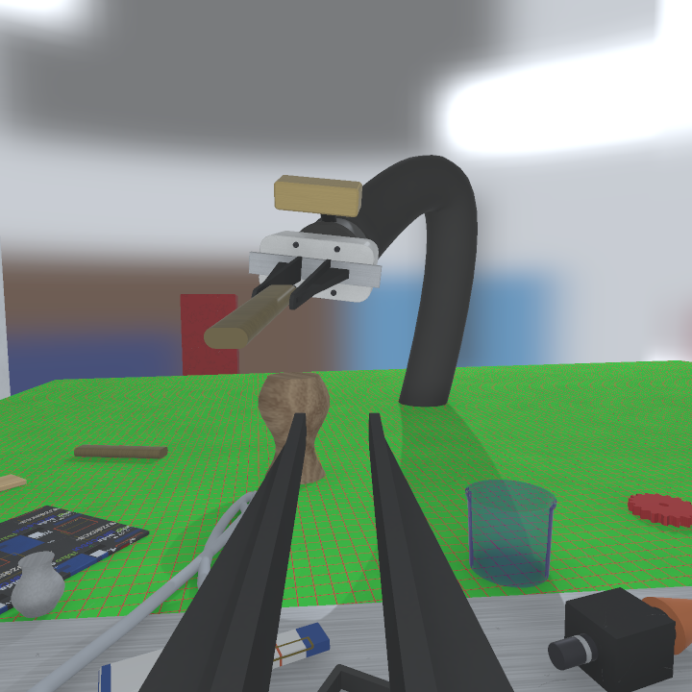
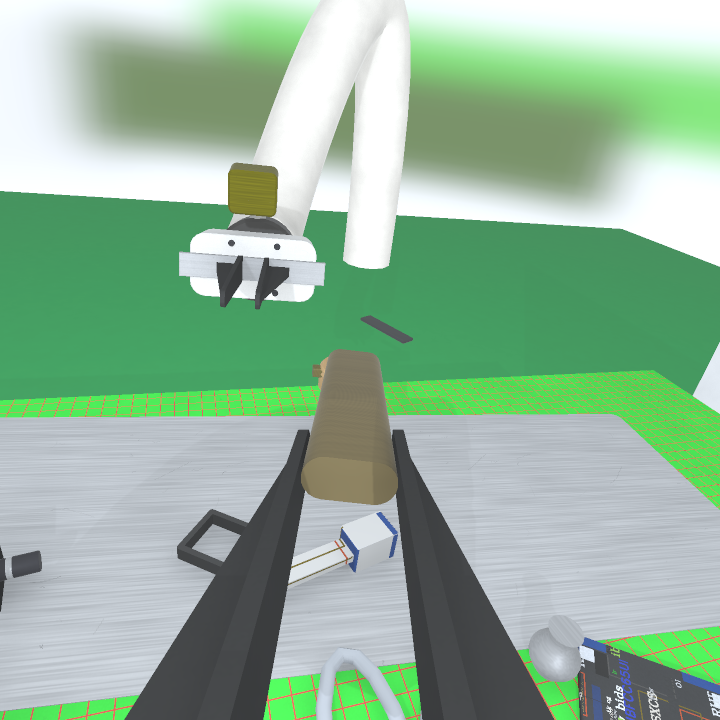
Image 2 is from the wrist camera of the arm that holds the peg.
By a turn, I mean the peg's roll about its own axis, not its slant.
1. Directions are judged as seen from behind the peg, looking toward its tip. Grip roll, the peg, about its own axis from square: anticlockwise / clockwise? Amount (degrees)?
clockwise, 6.9°

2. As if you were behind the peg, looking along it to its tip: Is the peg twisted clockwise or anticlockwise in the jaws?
clockwise

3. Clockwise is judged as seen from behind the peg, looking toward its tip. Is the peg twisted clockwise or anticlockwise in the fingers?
clockwise

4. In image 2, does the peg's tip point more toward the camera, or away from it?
away
